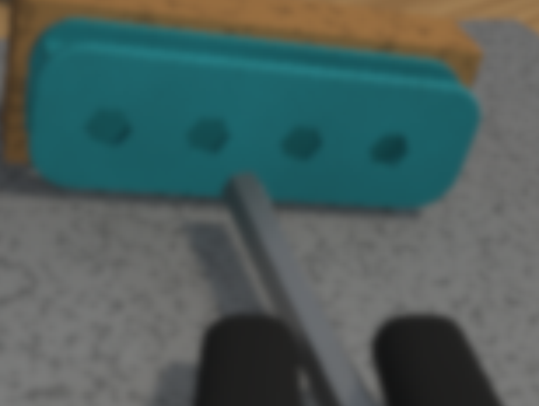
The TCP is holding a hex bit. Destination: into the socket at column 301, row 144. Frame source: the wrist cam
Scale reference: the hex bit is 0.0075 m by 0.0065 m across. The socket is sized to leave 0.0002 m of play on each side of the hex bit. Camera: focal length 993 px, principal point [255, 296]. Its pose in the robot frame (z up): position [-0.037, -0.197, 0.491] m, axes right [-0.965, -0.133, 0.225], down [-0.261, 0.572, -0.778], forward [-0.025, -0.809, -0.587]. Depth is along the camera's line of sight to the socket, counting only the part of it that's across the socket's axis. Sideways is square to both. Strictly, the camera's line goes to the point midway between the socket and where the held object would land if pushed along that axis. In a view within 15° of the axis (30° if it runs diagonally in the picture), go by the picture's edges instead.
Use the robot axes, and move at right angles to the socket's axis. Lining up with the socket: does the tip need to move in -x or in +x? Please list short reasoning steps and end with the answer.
Move right ≈ 12.8 mm, along [-0.76, -0.31, 0.58]
Move away from the camera ≈ 2.0 mm, along [-0.54, -0.22, -0.82]
x: 12.8 × -0.76 + 2.0 × -0.54 = -10.8 mm
Final answer: -x
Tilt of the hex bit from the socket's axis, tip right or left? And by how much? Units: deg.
Left, 2°
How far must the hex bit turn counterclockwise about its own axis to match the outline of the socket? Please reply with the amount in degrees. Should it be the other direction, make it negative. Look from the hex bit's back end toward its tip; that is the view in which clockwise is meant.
-13
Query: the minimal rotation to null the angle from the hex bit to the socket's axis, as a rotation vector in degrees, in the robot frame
[1, 1, -3]
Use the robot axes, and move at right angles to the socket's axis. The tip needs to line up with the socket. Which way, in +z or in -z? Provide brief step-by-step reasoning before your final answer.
Move right ≈ 12.8 mm, along [-0.76, -0.31, 0.58]
Move away from the camera ≈ 2.0 mm, along [-0.54, -0.22, -0.82]
z: 12.8 × 0.58 + 2.0 × -0.82 = 5.8 mm
Final answer: +z
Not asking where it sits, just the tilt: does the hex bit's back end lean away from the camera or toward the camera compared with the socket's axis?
Away
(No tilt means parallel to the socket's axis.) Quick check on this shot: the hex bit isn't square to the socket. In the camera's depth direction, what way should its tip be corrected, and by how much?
Away from the camera, 3°
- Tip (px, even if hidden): [240, 187]
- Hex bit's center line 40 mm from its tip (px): [317, 345]
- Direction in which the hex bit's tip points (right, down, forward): [-0.29, -0.65, 0.71]
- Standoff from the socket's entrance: 6.5 mm
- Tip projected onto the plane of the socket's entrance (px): [232, 167]
